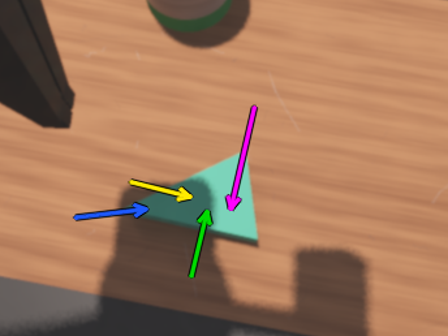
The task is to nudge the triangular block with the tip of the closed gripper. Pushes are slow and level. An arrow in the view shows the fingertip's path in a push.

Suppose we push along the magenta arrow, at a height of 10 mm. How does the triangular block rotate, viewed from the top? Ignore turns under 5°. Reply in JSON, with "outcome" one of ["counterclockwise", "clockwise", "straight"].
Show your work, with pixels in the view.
The push goes from (254, 107) to (231, 208).
In the view, it goes mostly down.
The center of mass is at (209, 201).
The push's line passes right of the center of mass.
Pushing down, right of the center of mass, turns it clockwise.
Answer: {"outcome": "clockwise"}
